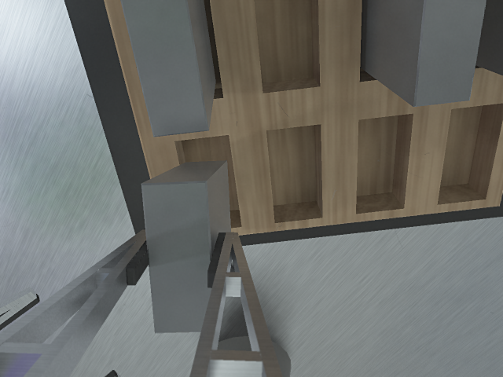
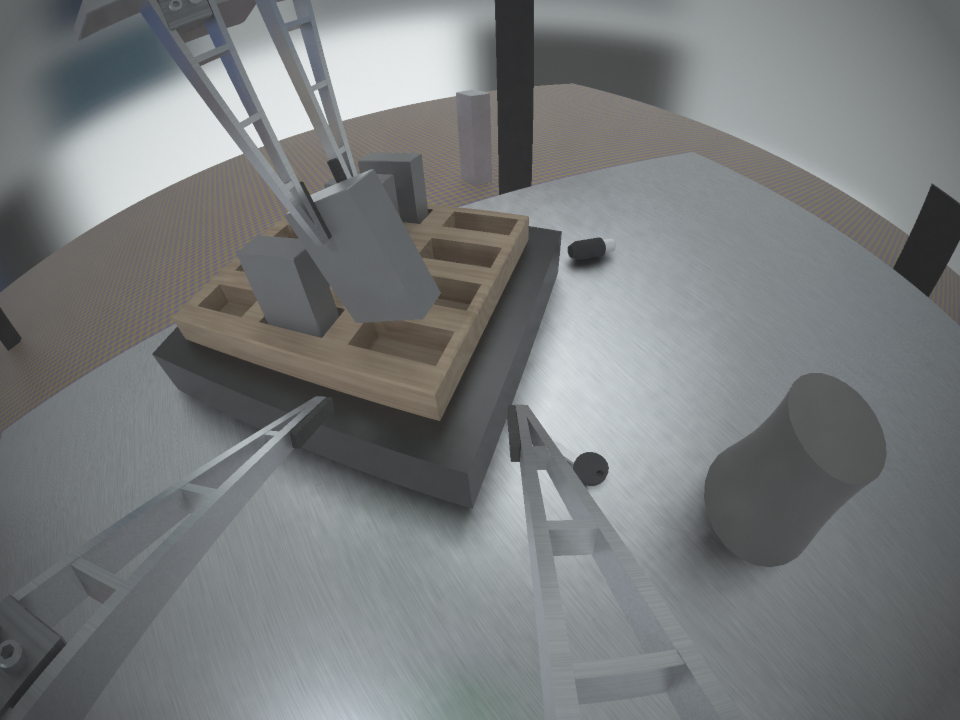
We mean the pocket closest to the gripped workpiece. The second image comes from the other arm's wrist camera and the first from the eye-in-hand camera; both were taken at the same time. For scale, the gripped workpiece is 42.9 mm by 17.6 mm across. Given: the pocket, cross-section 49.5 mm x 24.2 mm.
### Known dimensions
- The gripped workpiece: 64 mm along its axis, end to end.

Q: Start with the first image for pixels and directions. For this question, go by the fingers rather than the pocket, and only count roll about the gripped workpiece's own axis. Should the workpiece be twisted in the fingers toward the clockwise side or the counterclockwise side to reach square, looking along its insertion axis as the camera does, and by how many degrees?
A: the clockwise side, 4 degrees

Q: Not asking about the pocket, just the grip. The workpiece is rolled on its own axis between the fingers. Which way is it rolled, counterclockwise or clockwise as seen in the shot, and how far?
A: Counterclockwise, 4°

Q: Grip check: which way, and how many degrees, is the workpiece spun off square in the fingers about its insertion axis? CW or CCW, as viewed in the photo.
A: CCW 4°

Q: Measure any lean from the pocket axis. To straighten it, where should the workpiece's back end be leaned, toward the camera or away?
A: It should be leaned away from the camera.

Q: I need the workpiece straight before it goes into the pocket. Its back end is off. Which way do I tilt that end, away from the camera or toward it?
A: Away from the camera.

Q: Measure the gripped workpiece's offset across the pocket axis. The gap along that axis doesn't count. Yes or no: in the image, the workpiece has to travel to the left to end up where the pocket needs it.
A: Yes

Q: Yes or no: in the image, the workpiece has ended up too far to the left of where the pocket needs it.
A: No

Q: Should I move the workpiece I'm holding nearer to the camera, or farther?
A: I should move it nearer.

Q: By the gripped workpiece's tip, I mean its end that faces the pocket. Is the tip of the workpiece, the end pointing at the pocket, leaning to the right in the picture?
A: Yes

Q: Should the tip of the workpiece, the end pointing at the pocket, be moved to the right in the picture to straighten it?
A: No

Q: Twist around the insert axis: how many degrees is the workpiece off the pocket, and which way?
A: 4°, clockwise
